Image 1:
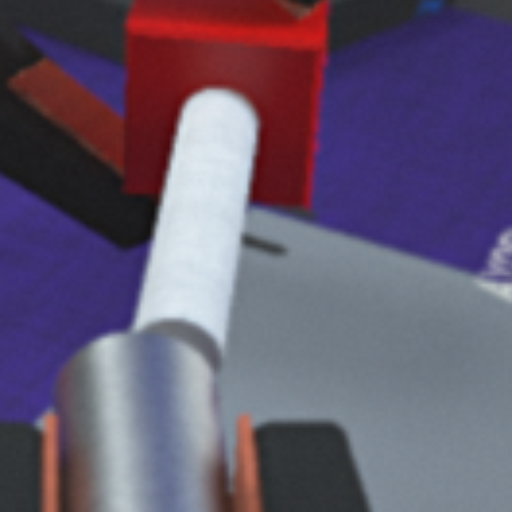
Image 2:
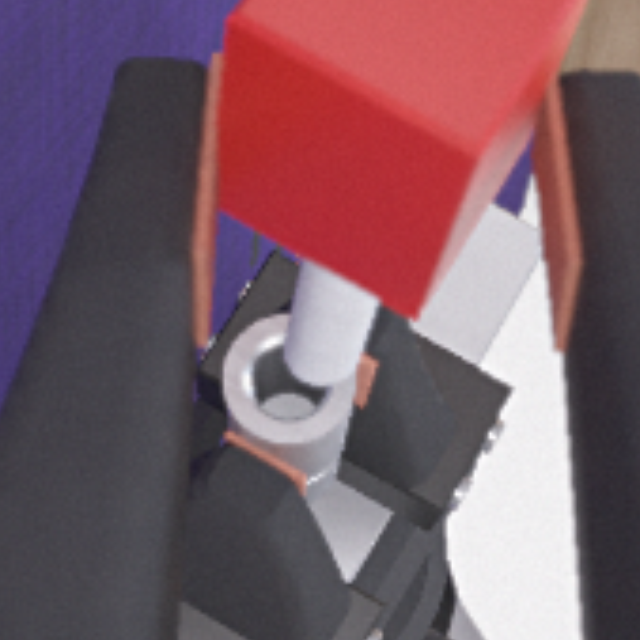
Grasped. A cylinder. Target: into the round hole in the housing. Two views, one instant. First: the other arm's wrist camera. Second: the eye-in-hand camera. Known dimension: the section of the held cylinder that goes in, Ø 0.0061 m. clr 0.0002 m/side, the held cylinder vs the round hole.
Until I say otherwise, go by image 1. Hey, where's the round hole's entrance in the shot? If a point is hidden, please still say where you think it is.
(134, 398)

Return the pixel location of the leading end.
(175, 355)

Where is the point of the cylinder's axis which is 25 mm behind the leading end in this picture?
(212, 160)

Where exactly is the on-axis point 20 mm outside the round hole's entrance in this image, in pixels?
(119, 224)

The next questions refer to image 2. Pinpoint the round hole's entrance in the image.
(289, 378)

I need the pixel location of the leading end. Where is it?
(321, 350)

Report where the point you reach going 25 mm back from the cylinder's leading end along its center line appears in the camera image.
(358, 215)

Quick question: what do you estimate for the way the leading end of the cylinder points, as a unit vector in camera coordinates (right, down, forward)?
[-0.09, 0.59, 0.80]

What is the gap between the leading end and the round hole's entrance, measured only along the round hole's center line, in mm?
3

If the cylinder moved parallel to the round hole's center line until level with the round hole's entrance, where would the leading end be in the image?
(320, 357)

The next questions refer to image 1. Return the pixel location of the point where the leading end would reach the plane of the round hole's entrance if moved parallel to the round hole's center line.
(178, 382)

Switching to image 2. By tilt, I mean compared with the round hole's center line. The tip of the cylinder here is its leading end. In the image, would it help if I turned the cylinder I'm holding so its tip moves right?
Yes

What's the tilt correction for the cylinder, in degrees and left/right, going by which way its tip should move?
5° right

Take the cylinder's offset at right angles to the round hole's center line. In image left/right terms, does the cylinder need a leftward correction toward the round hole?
Yes

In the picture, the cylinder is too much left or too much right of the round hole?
Too much right

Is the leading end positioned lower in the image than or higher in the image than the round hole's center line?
Higher

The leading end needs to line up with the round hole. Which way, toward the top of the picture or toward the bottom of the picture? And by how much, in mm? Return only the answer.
2 mm down

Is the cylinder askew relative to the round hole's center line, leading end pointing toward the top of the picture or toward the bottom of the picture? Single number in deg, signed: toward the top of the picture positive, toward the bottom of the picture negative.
-10

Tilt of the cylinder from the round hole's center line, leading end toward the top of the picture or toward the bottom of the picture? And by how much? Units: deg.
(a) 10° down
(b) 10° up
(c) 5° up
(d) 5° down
a
